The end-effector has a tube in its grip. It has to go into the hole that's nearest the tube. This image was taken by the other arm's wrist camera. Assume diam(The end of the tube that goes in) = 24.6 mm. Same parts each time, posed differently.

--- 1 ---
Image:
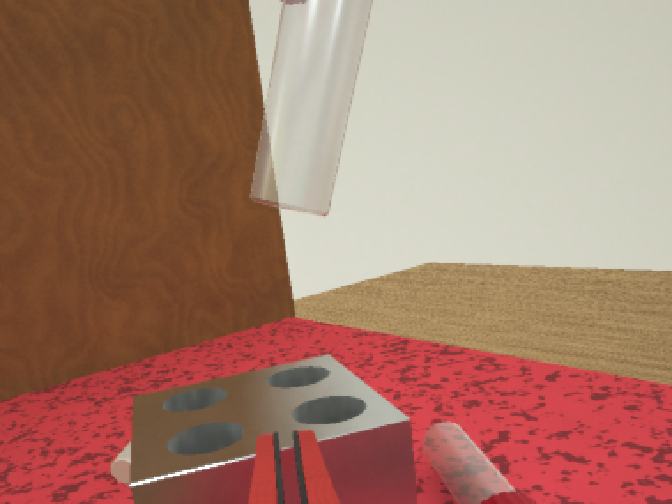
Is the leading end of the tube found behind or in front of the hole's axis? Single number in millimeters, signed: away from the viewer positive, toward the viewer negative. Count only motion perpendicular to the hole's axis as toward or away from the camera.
6.4

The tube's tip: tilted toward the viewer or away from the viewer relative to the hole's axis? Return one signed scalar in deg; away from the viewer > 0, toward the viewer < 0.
-4

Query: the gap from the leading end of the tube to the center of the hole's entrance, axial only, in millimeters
64.5 mm

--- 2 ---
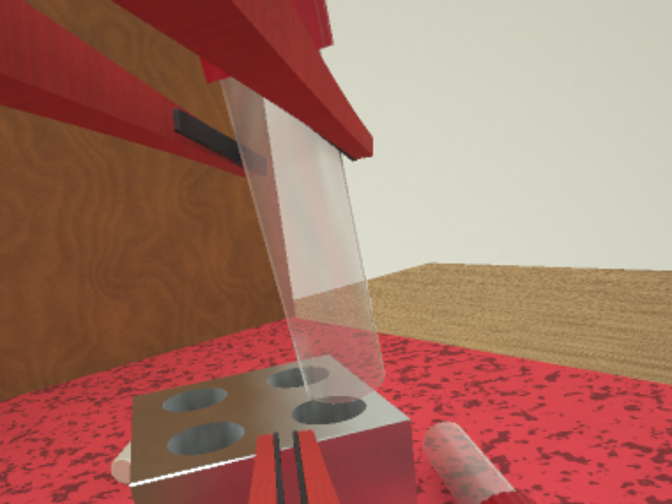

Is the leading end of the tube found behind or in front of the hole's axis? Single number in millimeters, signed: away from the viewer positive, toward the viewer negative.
-12.4

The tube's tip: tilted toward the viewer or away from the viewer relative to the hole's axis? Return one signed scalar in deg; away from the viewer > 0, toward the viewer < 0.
10

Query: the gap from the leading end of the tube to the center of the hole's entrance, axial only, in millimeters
12.4 mm

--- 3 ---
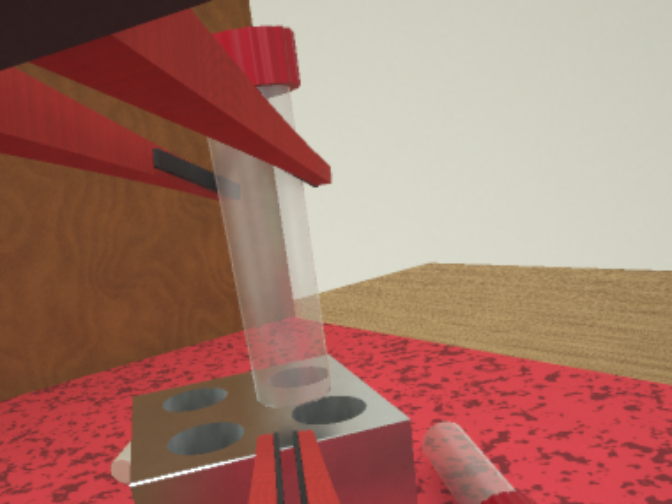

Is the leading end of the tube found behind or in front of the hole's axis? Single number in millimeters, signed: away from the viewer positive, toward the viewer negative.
-3.7

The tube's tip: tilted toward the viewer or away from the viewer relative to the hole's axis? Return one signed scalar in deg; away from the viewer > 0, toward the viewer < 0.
0

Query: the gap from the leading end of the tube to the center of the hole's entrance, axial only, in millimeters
8.1 mm

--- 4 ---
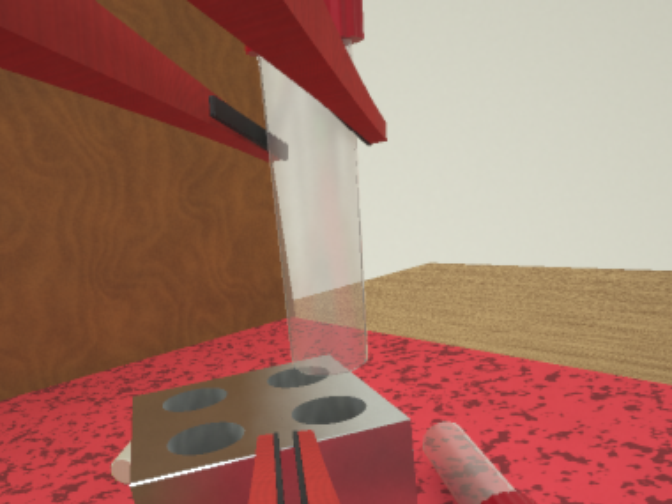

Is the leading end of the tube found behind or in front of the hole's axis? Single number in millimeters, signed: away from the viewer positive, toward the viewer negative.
-1.1

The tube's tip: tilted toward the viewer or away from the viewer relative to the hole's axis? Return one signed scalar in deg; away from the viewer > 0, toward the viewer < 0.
4

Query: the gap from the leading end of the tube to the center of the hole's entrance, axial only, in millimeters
16.5 mm

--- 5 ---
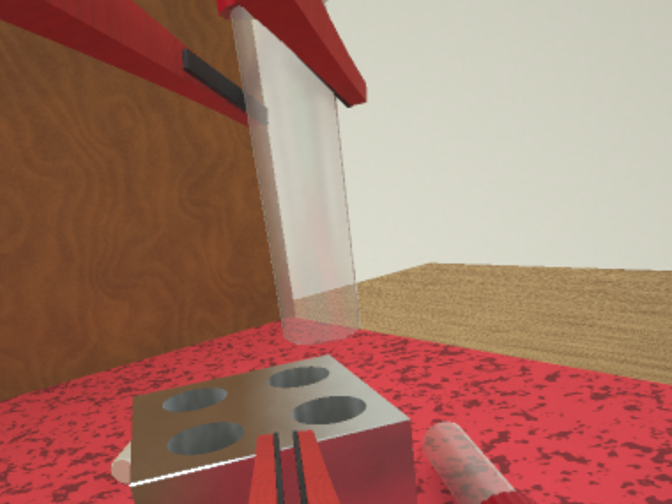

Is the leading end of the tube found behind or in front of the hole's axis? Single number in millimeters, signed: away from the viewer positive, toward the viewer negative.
-1.6

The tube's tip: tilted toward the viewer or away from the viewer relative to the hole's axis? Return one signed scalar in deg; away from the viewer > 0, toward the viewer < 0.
3

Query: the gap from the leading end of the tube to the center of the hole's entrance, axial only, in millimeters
26.8 mm

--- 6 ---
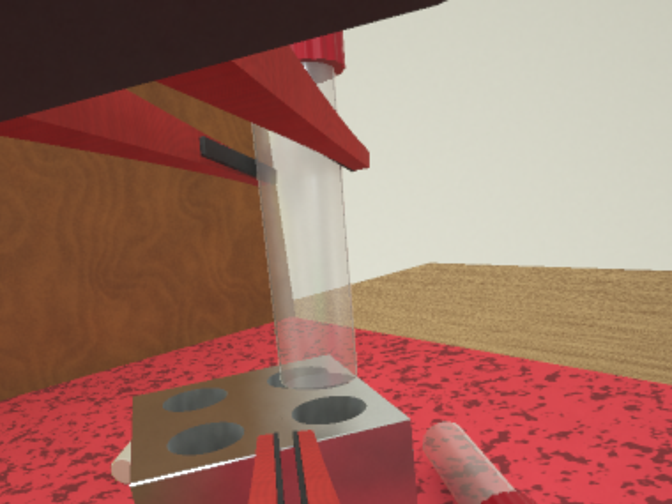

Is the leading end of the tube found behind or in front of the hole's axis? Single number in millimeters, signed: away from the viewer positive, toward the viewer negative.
-5.7

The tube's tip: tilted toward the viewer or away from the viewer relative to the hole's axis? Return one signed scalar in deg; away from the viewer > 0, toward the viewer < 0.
-5

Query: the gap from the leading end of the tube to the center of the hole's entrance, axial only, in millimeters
12.3 mm

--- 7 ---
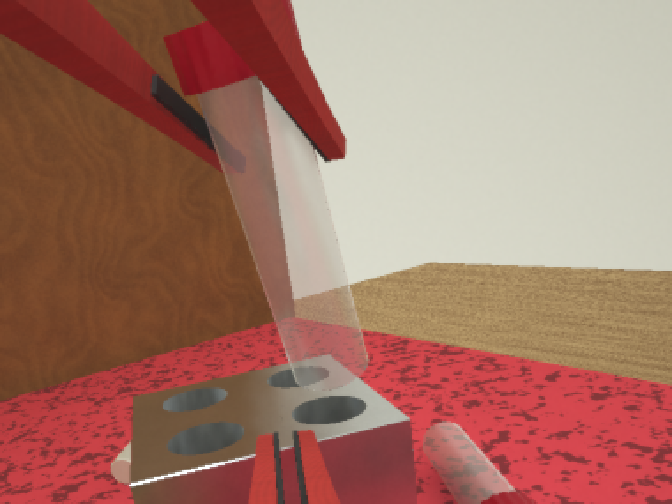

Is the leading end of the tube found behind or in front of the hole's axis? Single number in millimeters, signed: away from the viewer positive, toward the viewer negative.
-1.4

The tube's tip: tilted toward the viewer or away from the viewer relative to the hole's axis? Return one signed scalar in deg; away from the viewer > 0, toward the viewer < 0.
14

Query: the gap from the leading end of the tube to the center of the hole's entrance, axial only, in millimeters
13.9 mm

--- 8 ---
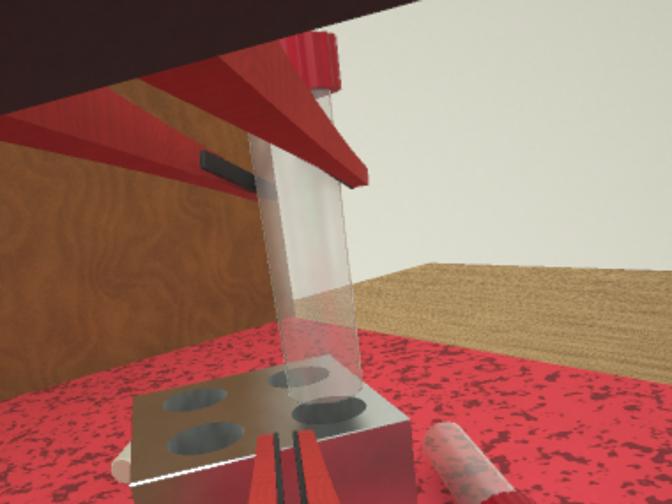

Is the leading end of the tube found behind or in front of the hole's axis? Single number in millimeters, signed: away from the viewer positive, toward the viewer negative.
0.0

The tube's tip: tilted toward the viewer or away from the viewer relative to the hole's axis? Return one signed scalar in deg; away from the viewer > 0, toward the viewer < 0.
0

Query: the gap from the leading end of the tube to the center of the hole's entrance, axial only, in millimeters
6.1 mm
